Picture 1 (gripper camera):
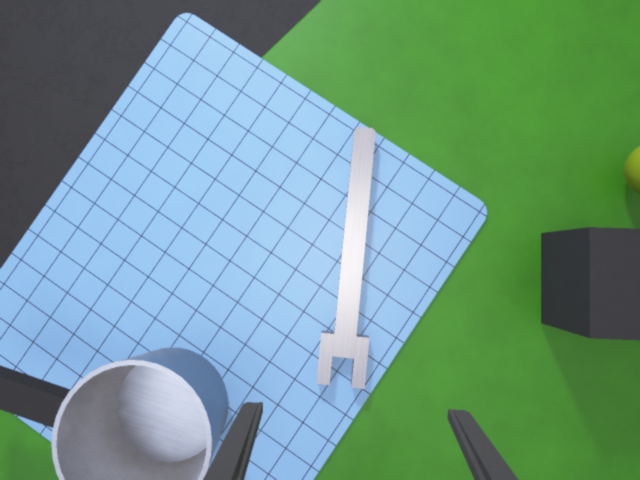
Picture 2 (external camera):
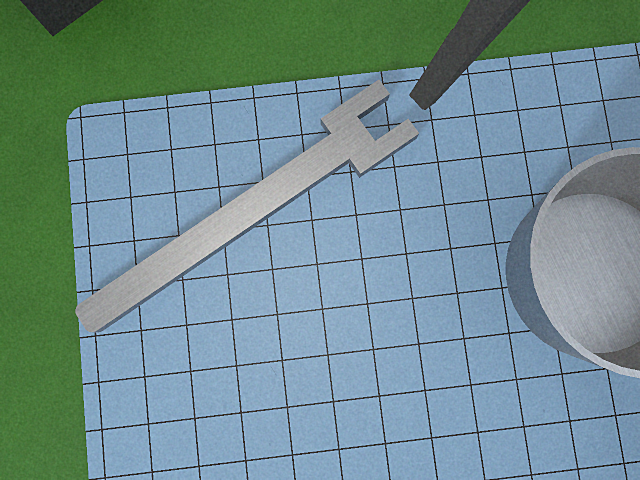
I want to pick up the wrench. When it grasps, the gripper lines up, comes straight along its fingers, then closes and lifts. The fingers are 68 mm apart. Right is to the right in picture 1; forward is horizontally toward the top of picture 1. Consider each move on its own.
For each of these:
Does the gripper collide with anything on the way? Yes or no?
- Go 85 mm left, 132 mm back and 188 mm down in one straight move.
Yes
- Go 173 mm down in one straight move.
No
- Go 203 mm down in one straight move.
Yes
